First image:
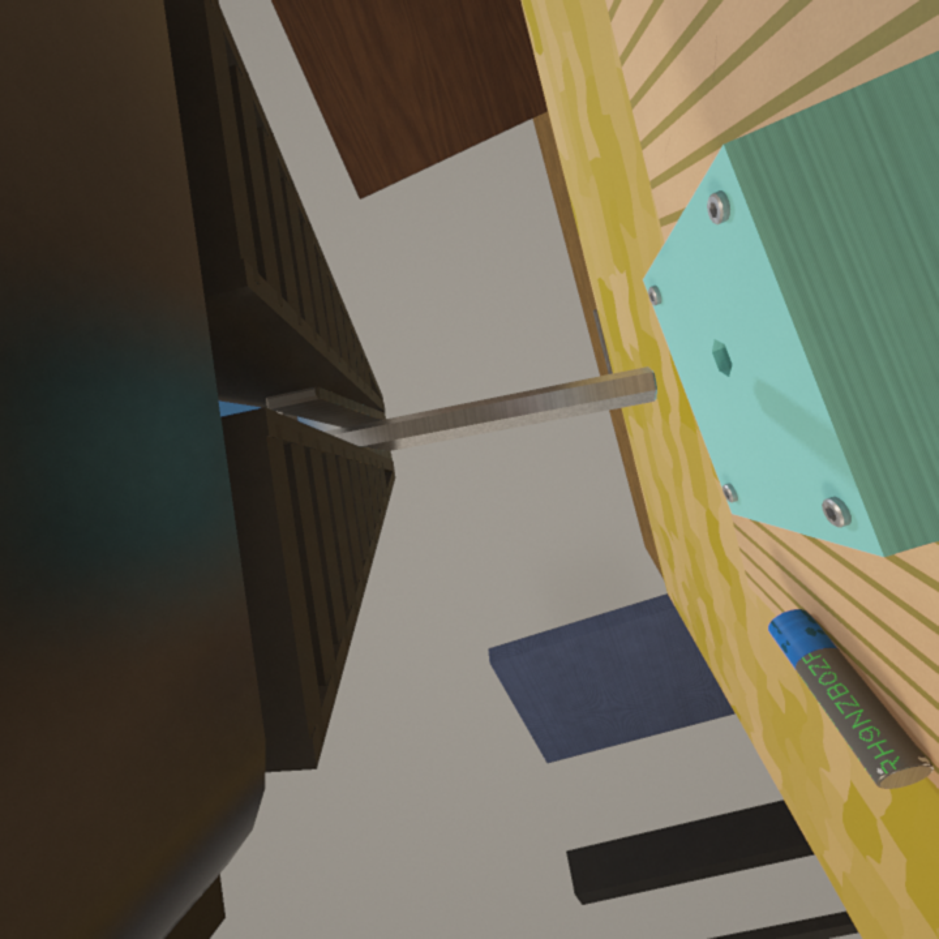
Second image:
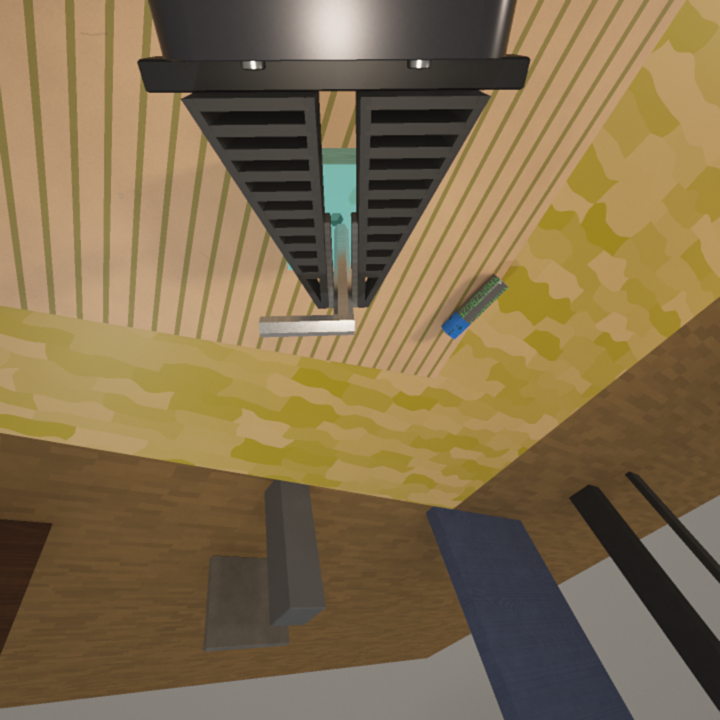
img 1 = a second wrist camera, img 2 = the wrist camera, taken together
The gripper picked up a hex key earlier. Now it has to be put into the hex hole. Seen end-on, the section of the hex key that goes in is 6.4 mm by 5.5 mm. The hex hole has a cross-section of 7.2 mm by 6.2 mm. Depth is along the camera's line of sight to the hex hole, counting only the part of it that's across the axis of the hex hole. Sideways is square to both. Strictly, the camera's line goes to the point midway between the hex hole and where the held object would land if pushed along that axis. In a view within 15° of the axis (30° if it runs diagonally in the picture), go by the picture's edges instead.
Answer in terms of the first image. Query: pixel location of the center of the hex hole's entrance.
[721, 358]
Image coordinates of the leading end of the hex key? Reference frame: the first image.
[653, 383]
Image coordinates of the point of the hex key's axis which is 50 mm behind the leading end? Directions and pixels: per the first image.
[387, 435]
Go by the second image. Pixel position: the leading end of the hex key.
[341, 229]
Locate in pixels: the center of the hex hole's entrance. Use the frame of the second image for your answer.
[336, 219]
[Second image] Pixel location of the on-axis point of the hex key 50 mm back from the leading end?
[342, 288]
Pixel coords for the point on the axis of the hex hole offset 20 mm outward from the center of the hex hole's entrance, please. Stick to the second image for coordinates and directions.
[344, 236]
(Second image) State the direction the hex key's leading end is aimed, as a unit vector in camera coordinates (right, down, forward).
[-0.04, -0.66, 0.75]
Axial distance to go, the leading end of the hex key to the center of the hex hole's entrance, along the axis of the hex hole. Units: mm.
12.0 mm
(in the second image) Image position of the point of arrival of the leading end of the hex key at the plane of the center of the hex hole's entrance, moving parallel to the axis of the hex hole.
[336, 219]
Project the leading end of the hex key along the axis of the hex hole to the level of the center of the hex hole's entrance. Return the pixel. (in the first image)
[721, 358]
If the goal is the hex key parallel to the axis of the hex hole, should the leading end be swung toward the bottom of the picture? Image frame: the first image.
No
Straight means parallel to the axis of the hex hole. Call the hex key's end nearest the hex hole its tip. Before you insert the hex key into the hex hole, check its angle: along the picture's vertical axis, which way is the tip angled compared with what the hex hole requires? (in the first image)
Down
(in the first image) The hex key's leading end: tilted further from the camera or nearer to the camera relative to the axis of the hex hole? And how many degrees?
Nearer, 2°
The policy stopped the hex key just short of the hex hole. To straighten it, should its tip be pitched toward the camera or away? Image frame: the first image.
Its tip should be pitched away from the camera.
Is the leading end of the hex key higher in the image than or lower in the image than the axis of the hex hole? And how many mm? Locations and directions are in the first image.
0.0 mm
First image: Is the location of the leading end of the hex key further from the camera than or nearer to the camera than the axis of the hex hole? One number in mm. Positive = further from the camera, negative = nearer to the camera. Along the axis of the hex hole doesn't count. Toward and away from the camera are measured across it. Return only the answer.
0.1
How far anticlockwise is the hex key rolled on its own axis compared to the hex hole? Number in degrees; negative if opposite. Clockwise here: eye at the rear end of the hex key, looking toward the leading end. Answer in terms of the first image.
3
